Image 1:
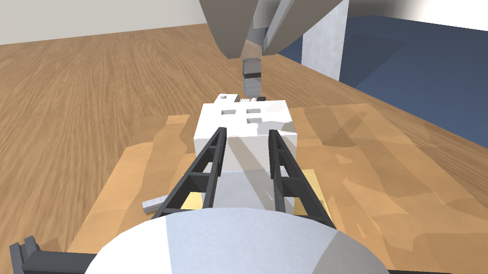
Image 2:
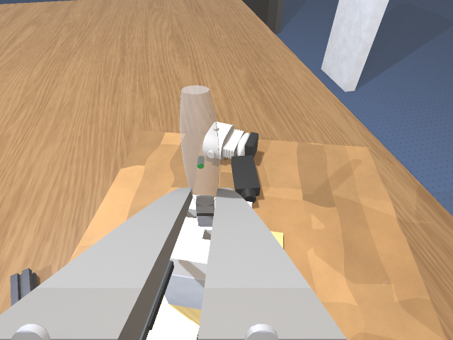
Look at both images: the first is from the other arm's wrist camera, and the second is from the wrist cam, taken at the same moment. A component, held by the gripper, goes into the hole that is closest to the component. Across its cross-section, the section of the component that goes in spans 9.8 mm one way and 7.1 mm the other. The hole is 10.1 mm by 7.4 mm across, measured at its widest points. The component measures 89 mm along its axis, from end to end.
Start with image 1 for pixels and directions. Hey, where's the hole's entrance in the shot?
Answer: [254, 120]
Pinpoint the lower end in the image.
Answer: [252, 96]
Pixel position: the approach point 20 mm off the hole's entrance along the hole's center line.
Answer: [253, 92]
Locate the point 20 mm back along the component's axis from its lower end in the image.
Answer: [251, 64]
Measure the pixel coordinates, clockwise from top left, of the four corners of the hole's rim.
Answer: [246, 118], [261, 117], [262, 122], [246, 123]
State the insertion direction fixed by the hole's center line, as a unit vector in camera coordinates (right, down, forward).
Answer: [0.04, 0.86, 0.50]
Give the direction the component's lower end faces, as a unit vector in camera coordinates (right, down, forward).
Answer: [0.04, 0.86, 0.50]
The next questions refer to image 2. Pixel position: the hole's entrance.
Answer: [210, 235]
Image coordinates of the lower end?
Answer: [206, 223]
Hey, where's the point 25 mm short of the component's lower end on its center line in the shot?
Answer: [204, 198]
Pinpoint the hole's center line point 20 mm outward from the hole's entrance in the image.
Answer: [209, 218]
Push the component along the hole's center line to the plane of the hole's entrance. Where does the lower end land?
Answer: [208, 238]
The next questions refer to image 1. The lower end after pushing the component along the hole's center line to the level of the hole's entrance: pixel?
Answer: [253, 122]
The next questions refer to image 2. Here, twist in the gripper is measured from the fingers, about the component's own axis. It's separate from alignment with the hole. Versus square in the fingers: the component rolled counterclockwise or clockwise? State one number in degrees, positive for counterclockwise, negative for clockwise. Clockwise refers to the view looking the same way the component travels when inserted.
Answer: 0.0
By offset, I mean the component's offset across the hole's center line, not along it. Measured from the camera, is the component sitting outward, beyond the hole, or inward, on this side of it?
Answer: Inward
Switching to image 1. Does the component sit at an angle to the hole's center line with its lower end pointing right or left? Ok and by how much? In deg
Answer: 0.3° left
